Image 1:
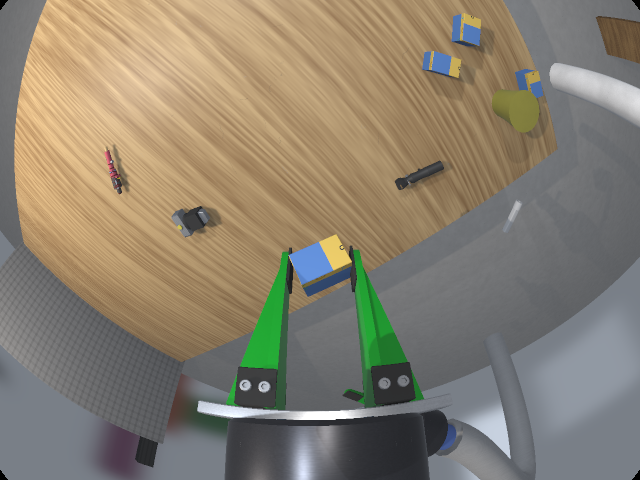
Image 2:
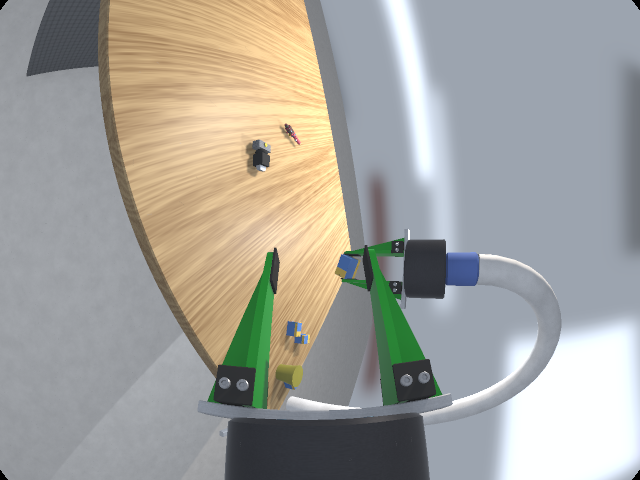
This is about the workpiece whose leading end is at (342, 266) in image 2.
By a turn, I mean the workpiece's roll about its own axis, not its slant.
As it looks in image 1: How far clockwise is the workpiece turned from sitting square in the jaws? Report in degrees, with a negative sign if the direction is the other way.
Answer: -23

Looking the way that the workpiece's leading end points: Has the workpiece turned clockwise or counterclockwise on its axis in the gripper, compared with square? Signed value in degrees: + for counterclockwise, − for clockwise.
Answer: 23
